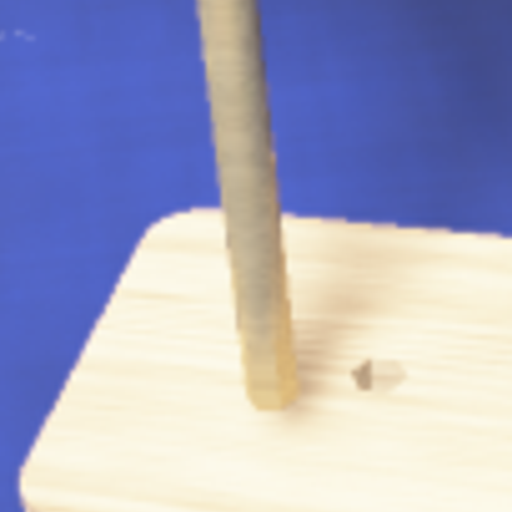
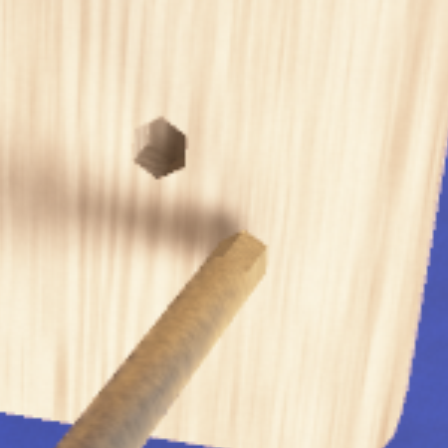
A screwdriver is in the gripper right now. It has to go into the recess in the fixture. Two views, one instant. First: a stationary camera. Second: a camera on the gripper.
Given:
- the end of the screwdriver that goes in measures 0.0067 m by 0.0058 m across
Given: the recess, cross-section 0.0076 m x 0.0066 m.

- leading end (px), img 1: [272, 398]
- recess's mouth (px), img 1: [379, 375]
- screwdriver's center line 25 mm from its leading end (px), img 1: [252, 216]
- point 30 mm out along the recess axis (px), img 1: [369, 170]
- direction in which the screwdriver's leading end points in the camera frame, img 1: [0.08, 0.81, 0.58]
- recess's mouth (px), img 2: [159, 148]
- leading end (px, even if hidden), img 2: [244, 255]
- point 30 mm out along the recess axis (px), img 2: [95, 218]
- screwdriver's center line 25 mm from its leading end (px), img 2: [185, 333]
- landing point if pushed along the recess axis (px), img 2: [251, 244]
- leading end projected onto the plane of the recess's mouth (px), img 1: [275, 427]
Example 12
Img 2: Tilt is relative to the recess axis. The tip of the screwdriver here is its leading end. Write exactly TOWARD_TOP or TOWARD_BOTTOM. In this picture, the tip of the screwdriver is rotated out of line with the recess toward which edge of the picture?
TOWARD_TOP
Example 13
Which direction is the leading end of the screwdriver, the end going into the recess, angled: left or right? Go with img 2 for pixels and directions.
right
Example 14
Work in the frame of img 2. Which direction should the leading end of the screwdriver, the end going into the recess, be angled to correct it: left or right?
left
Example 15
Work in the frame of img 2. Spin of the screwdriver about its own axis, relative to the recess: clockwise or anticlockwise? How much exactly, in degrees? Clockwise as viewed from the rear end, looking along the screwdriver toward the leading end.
anticlockwise, 4°
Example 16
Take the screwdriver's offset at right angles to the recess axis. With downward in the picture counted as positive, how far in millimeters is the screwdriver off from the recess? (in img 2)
+11.1 mm
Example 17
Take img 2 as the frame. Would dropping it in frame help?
No
